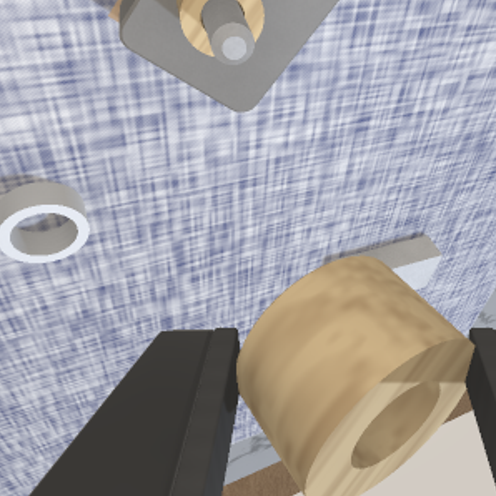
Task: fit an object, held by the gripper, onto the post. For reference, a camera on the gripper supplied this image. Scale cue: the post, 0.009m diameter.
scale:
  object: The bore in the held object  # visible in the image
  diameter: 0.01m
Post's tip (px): [234, 48]
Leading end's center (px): [318, 332]
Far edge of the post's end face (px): [238, 59]
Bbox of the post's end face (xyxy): [222, 36, 246, 59]
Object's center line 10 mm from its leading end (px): [384, 409]
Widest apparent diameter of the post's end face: 25 px
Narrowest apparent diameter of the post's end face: 23 px
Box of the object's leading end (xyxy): [233, 254, 391, 403]
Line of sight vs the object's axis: 60°
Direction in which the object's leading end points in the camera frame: [-0.56, -0.51, 0.65]
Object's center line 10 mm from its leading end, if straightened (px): [350, 425]
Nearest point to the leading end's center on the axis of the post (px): [340, 328]
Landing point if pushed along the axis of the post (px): [223, 48]
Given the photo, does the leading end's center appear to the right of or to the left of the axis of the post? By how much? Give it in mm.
2.2 mm left
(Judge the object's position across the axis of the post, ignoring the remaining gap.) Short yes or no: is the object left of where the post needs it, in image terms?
Yes
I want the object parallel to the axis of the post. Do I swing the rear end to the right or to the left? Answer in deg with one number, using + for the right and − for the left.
-19
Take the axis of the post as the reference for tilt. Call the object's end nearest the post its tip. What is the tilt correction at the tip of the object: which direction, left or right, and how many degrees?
Right, 19°
